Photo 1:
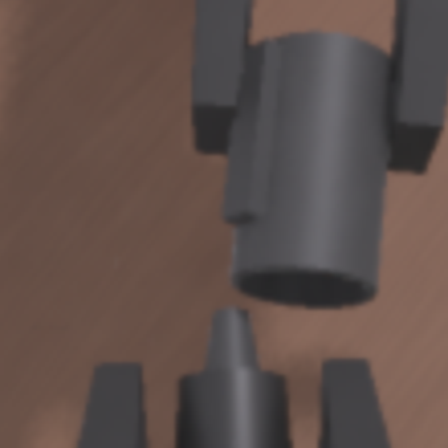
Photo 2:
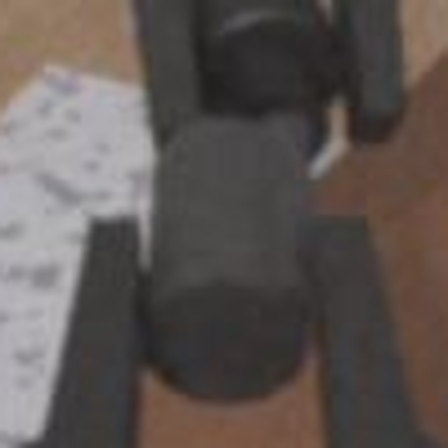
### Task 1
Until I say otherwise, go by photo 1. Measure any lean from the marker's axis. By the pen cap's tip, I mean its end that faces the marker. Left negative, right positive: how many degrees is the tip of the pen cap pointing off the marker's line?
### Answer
-7°
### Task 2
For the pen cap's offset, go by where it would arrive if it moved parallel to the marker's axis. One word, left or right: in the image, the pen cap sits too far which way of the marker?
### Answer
right
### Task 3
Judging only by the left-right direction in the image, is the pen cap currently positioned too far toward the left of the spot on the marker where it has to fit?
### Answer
No
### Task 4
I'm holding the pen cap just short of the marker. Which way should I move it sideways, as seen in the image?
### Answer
Left.
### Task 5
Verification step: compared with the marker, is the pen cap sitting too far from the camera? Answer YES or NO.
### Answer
NO
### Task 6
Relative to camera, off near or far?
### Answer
Near
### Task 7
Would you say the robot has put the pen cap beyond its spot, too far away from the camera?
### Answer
No
